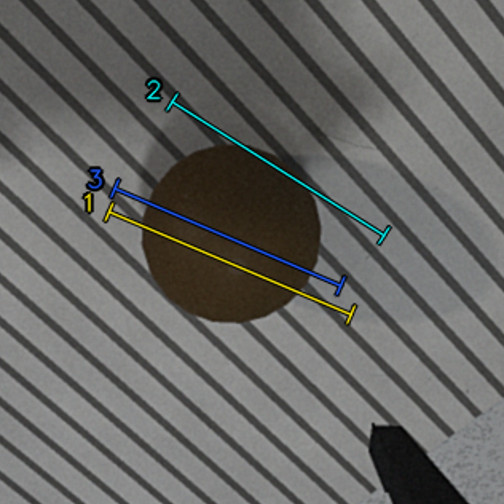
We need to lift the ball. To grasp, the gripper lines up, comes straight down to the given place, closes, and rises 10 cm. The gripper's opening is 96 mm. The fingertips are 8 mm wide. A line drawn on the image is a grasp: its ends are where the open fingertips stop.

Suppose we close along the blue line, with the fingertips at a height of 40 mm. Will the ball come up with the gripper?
Yes.
